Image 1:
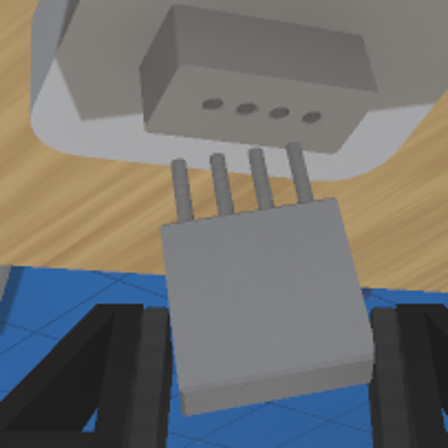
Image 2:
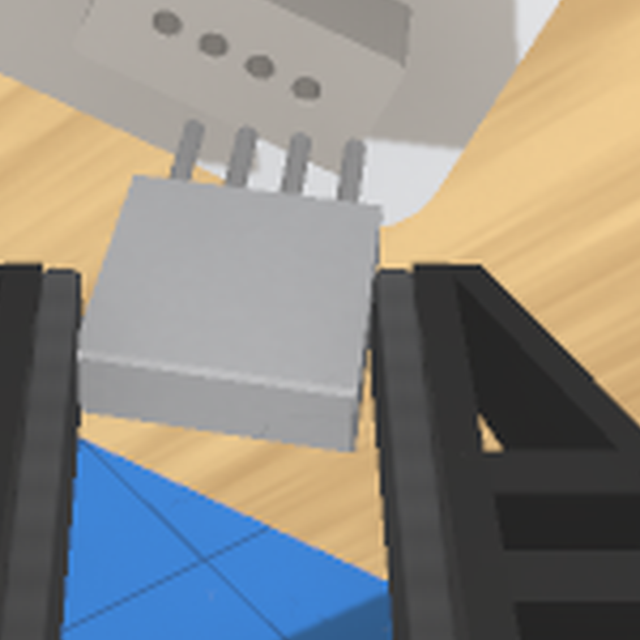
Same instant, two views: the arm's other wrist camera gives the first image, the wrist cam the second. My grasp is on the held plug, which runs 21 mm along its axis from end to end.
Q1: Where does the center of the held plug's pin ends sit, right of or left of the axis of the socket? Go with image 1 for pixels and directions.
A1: left
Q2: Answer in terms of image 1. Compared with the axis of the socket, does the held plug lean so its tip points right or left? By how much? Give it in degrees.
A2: left, 1.3°
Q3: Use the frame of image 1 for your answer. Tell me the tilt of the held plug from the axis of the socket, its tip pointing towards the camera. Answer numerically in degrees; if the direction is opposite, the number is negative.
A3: -2.1
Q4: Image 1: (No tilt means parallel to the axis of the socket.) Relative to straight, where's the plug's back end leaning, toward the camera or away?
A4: It's leaning toward the camera.
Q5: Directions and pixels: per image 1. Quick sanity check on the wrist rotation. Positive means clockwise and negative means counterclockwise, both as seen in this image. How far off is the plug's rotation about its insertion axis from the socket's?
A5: -23.4°
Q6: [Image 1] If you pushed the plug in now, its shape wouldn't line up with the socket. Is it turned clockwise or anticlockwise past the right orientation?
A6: It's turned anticlockwise past it.
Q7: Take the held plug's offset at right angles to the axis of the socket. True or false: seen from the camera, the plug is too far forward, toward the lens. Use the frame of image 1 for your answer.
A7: True
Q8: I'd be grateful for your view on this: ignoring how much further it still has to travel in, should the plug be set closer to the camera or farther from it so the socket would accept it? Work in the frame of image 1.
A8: farther
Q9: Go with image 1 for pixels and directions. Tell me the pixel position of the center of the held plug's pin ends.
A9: (236, 154)
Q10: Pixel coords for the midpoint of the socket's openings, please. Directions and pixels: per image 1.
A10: (263, 112)
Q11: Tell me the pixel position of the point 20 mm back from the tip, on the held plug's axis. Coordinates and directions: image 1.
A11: (276, 370)
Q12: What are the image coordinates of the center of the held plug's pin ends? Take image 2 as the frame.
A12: (274, 138)
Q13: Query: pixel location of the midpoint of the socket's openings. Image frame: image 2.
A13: (236, 58)
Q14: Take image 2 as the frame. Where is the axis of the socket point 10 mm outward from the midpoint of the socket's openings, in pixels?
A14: (211, 151)
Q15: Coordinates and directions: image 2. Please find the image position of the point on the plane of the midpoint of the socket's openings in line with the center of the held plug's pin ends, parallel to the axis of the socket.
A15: (285, 87)
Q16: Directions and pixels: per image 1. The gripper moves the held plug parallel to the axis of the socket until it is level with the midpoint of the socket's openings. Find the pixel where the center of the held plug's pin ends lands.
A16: (228, 104)
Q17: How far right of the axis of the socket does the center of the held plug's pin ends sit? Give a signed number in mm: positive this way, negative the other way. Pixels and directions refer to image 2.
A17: 3.7
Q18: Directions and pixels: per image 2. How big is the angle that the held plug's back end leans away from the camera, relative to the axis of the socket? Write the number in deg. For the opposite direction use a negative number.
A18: 2.4
